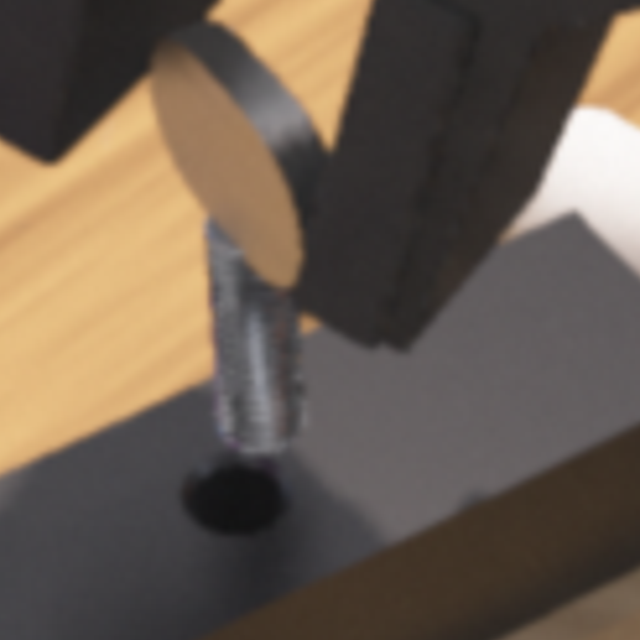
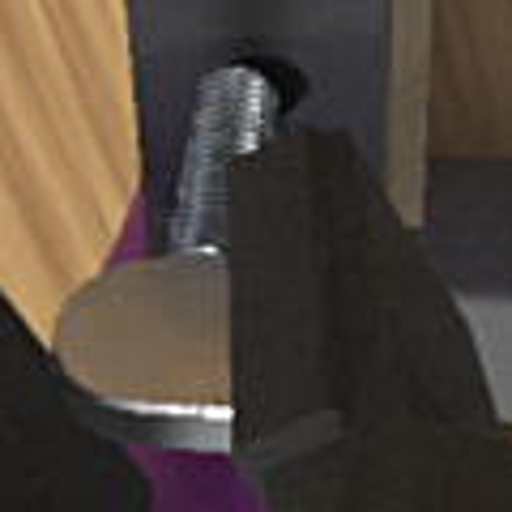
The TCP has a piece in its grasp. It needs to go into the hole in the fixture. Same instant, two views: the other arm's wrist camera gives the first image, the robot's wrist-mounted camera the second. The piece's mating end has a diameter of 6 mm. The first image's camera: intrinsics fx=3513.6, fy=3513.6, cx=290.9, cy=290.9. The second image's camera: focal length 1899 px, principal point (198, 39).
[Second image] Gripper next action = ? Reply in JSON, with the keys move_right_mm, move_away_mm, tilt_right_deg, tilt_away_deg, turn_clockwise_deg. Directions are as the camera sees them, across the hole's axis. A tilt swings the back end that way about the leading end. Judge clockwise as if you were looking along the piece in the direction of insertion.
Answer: {"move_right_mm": 1.8, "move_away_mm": 2.6, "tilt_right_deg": 0, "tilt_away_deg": 0, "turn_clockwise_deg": 0}
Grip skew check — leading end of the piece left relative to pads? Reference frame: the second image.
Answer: no
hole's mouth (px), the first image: (237, 493)
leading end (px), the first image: (260, 423)
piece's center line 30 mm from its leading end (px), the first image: (243, 88)
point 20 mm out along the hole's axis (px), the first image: (224, 283)
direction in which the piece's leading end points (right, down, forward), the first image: [0.03, 0.70, 0.71]
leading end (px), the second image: (238, 96)
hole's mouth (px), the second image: (263, 92)
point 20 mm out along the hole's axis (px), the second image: (235, 282)
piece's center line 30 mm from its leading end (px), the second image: (186, 413)
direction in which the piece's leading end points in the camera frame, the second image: [0.12, -0.63, 0.77]
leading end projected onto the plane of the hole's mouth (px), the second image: (243, 62)
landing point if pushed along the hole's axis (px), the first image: (262, 462)
